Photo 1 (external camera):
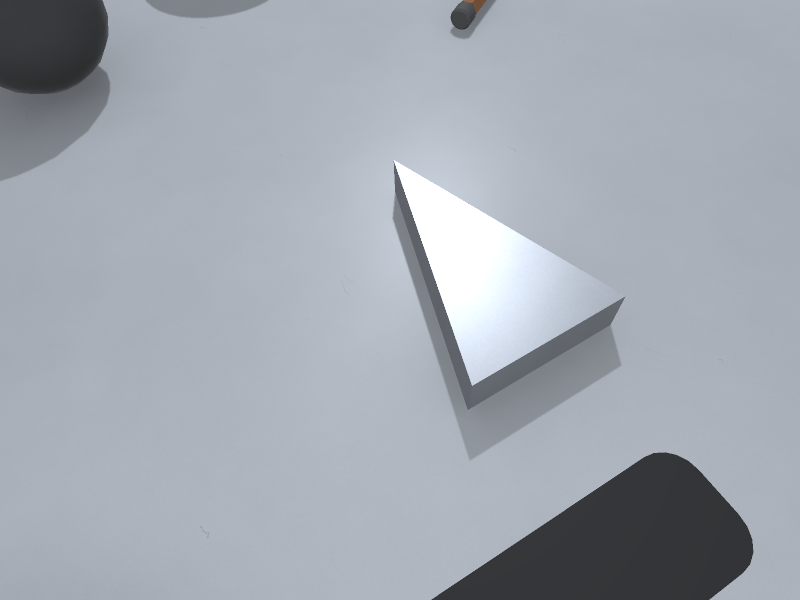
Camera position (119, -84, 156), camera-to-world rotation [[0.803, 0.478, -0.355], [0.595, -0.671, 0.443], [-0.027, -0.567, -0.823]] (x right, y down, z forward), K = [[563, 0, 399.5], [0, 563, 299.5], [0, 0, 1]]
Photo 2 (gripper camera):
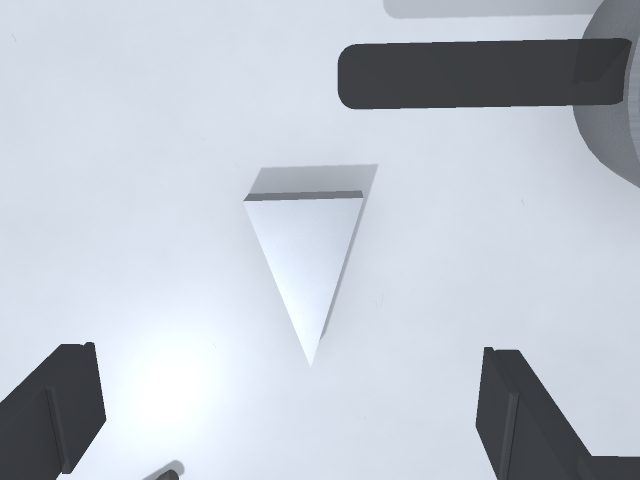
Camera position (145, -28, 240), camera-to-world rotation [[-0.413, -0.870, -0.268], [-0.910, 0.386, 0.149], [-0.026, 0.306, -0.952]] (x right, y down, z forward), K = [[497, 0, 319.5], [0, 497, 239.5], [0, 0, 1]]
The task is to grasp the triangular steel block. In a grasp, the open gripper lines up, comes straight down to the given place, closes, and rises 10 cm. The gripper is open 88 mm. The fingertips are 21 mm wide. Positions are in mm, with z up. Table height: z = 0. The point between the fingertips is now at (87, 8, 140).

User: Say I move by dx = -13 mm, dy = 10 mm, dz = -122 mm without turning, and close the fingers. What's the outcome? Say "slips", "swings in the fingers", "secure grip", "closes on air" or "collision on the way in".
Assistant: closes on air

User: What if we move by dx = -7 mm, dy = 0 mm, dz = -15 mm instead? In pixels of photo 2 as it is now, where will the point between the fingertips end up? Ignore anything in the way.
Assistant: (304, 372)

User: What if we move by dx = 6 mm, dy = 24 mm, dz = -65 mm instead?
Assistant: (235, 289)

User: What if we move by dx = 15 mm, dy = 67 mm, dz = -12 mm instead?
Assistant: (45, 398)

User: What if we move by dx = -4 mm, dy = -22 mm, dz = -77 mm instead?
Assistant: (364, 253)

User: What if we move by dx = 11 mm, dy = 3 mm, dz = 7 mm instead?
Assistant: (248, 367)

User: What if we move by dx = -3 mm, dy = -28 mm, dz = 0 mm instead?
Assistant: (404, 352)

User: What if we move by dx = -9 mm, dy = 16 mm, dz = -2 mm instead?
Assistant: (248, 431)

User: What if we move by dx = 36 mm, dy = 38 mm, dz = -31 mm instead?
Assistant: (121, 265)
